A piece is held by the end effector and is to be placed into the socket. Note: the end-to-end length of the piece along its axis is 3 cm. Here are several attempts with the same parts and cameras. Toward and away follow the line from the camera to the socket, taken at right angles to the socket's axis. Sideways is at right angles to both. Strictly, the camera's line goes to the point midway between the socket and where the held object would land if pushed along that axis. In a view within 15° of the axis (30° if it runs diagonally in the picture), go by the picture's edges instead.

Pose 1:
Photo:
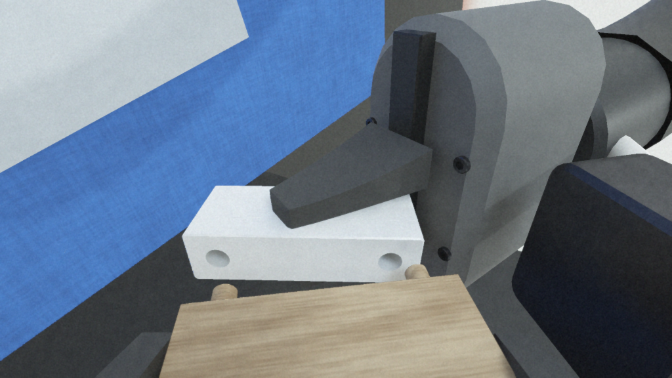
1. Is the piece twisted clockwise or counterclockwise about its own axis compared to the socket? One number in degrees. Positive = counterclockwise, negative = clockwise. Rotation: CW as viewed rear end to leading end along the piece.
0
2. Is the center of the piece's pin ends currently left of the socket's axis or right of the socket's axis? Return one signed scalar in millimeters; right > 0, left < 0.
5.4
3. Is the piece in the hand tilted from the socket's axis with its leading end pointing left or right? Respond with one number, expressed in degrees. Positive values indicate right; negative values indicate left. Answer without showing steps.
-10
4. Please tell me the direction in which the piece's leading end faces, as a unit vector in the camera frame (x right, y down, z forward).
[-0.14, -0.56, 0.81]

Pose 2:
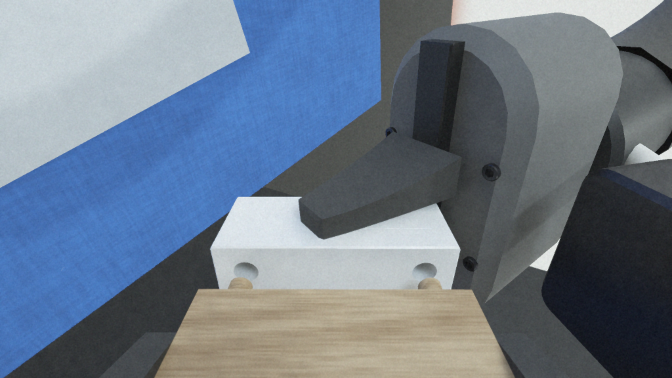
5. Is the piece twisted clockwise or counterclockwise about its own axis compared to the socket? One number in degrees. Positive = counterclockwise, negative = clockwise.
0
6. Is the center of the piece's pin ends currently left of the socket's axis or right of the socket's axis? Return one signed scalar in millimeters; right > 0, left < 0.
0.0
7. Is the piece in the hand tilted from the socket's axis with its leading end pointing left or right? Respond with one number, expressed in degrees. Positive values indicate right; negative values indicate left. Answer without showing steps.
0
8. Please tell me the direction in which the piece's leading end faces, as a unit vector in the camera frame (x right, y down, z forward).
[0.00, -0.48, 0.88]

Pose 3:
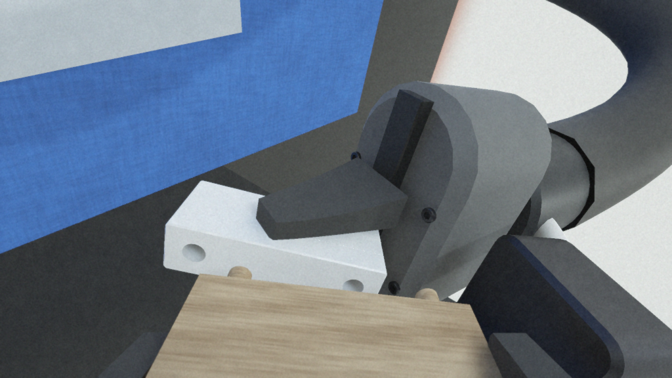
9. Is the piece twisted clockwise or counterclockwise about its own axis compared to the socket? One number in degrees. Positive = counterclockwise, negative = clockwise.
7
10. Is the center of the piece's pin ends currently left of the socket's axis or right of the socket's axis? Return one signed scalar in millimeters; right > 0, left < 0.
15.7
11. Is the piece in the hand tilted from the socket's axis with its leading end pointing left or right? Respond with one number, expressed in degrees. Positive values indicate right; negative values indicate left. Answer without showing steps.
0
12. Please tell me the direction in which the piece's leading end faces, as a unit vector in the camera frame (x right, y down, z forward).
[0.00, -0.48, 0.88]

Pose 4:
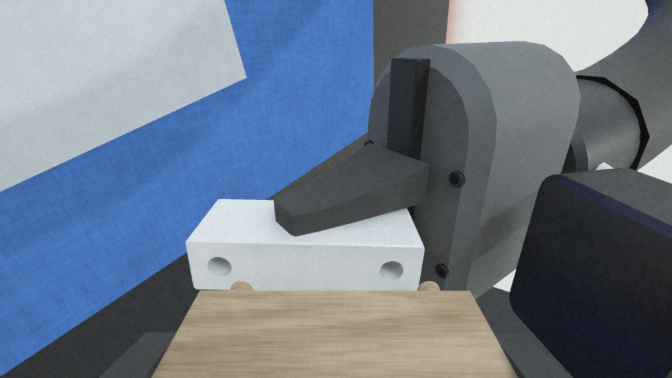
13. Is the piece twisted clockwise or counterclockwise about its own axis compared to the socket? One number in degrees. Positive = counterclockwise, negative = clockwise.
2
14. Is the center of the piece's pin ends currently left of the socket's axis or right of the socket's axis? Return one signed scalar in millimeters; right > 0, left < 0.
7.7
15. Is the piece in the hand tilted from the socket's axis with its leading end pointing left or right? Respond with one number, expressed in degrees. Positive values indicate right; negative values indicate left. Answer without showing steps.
0
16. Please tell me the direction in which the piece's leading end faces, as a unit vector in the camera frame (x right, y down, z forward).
[0.00, -0.40, 0.92]

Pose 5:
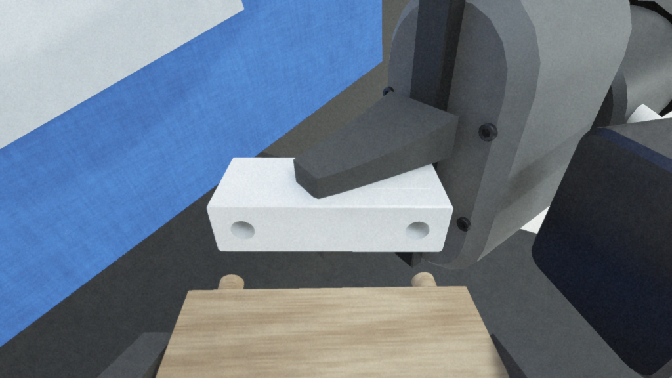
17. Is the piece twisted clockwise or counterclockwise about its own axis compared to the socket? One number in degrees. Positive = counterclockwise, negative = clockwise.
-3
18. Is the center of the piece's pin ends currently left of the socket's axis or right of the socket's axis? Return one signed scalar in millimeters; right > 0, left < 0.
0.1
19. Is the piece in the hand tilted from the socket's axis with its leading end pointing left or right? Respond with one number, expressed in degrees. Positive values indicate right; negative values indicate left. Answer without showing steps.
-4
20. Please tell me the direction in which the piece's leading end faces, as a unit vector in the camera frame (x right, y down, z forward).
[-0.06, -0.57, 0.82]

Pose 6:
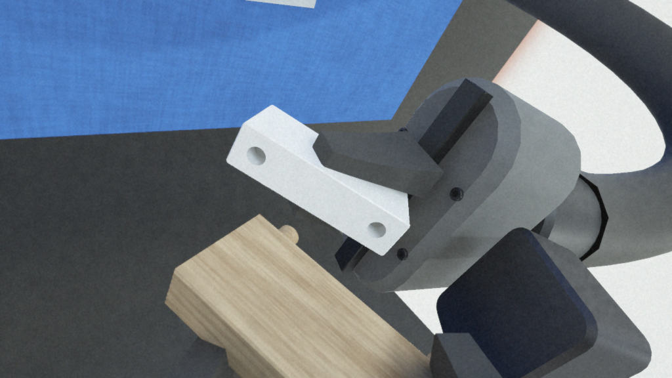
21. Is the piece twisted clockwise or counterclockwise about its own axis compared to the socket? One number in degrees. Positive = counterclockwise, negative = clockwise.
2
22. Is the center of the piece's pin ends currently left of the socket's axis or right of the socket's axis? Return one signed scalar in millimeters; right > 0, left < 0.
18.7
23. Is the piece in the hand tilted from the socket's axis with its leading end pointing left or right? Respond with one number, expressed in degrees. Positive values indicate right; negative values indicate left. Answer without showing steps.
18
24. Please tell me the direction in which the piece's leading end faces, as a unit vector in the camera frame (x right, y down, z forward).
[0.45, -0.35, 0.82]

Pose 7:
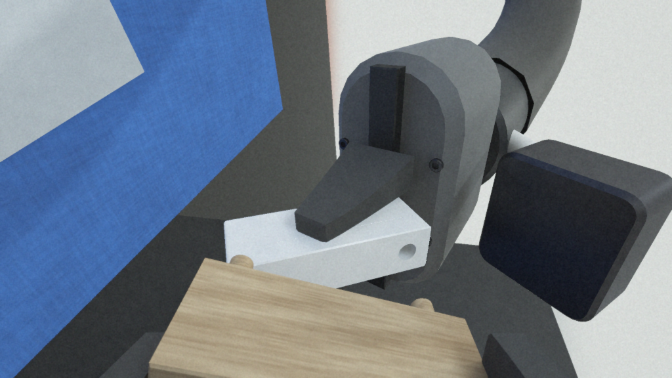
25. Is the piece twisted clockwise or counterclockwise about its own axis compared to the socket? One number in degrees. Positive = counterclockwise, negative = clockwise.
-18
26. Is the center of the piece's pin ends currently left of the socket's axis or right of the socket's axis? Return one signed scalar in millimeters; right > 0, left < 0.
-2.8
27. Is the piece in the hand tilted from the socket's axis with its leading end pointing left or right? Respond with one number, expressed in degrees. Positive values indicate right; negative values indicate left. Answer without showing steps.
18
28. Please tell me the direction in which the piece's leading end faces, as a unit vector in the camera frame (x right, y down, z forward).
[0.00, -0.48, 0.88]

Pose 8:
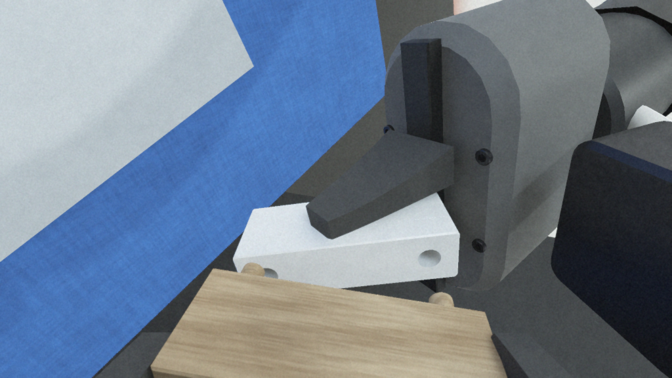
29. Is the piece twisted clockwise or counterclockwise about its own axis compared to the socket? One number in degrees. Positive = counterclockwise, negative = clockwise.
-13
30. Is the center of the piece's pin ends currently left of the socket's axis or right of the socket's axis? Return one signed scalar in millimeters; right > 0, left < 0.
-0.4
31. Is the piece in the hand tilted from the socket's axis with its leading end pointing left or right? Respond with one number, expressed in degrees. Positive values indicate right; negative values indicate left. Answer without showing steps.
7
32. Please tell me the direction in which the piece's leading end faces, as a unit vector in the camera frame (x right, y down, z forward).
[0.12, -0.49, 0.87]
